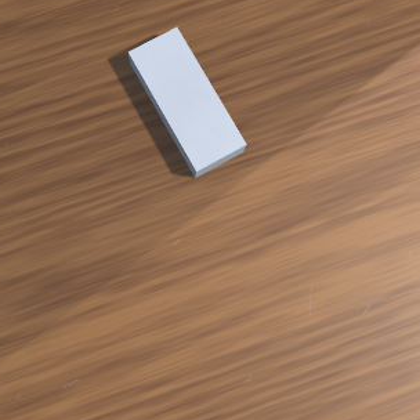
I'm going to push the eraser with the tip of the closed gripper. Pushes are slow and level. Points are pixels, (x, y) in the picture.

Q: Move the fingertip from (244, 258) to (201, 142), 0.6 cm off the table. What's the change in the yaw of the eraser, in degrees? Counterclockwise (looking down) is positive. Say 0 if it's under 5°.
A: 0
